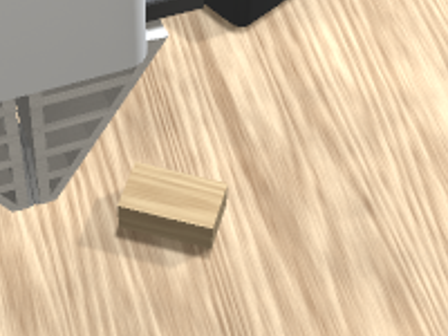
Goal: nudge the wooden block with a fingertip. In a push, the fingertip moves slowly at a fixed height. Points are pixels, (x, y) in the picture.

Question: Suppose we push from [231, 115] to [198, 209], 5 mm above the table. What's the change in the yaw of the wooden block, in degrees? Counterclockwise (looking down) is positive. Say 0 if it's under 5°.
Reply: -38

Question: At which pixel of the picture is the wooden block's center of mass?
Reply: [173, 205]

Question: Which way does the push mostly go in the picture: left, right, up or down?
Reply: down
